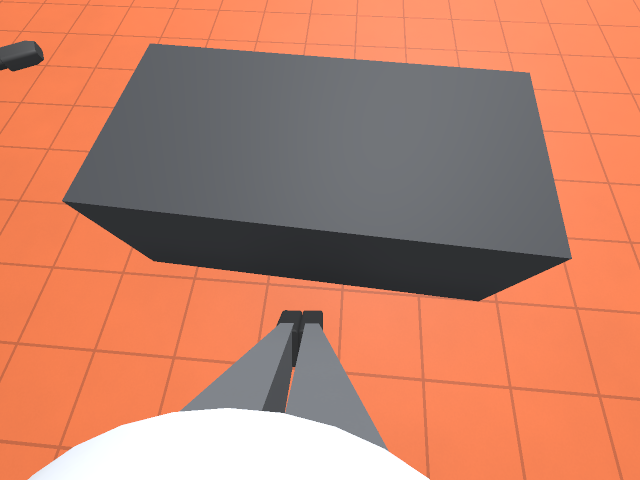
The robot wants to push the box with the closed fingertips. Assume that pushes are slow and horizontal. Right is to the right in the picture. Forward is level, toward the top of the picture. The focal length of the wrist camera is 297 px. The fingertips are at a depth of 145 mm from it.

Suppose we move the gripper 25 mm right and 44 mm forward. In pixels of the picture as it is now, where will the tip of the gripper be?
(350, 241)

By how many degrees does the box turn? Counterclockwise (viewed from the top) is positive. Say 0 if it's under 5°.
15

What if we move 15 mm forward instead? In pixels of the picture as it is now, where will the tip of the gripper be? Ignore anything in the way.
(303, 295)

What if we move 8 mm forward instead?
(302, 308)
